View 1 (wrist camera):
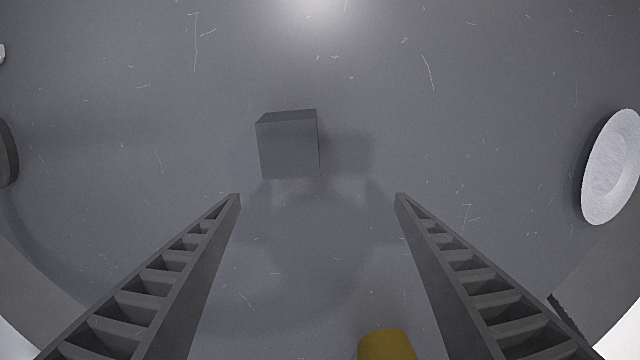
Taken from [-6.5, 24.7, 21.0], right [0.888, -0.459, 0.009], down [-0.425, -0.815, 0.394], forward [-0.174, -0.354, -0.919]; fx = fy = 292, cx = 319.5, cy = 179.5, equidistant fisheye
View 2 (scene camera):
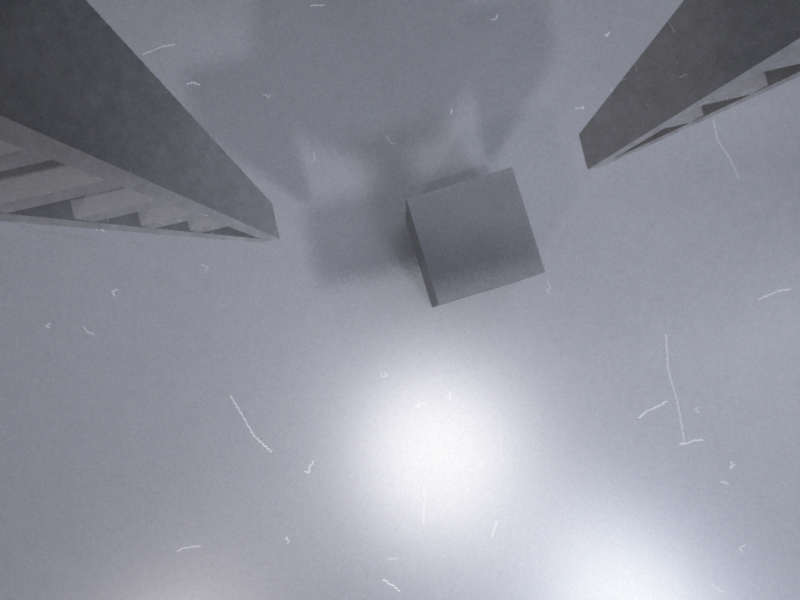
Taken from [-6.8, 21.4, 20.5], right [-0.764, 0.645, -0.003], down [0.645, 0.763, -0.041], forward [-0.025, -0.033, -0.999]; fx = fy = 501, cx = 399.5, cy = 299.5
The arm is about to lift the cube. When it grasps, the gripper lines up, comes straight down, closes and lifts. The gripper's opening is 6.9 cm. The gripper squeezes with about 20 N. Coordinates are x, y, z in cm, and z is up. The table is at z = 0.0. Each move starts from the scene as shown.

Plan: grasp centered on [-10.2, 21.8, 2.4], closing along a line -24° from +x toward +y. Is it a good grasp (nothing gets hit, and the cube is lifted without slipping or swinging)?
Yes

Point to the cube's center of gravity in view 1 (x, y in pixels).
[290, 142]

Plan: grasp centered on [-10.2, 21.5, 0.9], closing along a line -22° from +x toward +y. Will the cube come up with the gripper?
Yes

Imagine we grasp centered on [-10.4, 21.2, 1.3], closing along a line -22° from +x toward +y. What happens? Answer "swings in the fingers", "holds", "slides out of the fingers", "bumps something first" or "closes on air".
holds

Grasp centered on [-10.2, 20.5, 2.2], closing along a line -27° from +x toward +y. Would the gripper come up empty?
No

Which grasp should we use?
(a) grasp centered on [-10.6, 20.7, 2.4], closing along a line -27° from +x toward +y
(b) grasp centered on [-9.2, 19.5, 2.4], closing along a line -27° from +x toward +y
(a)

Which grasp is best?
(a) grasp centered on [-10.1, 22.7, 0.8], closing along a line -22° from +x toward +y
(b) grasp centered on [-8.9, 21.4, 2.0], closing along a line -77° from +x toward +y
(a)
